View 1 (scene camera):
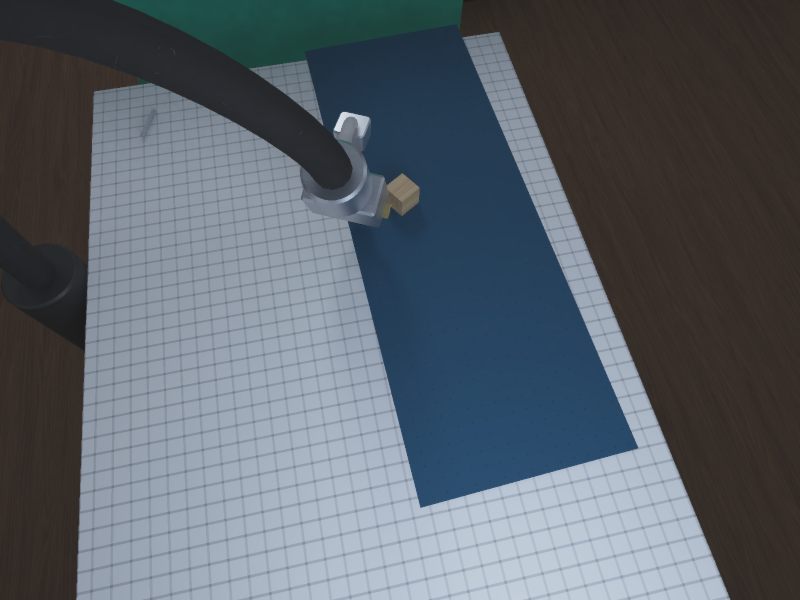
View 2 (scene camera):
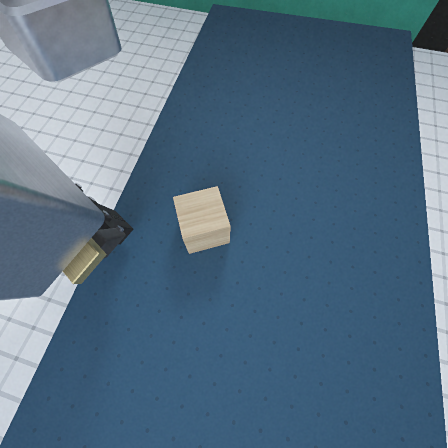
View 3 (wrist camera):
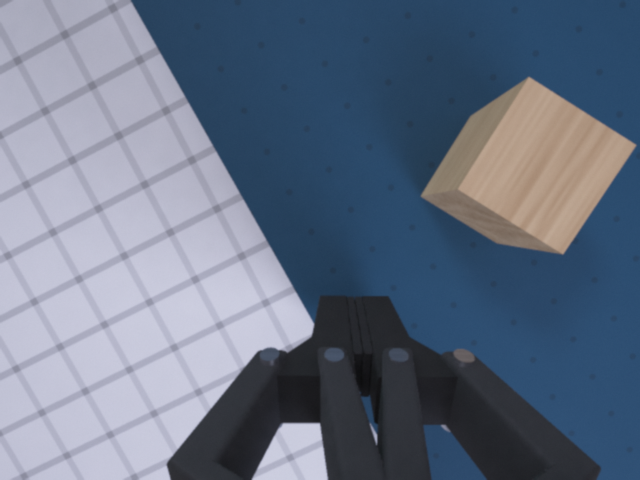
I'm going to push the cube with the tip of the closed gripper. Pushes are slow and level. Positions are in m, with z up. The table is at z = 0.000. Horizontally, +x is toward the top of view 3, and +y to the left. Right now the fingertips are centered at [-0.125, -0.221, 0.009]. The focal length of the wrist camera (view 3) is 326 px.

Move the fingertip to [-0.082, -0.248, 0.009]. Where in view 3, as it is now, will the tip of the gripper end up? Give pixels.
[441, 184]

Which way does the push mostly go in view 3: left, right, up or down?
up

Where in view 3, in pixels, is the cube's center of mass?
[510, 175]

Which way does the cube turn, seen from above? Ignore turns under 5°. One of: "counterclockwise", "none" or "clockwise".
clockwise

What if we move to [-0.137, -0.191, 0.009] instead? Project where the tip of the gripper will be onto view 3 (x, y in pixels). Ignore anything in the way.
[265, 348]
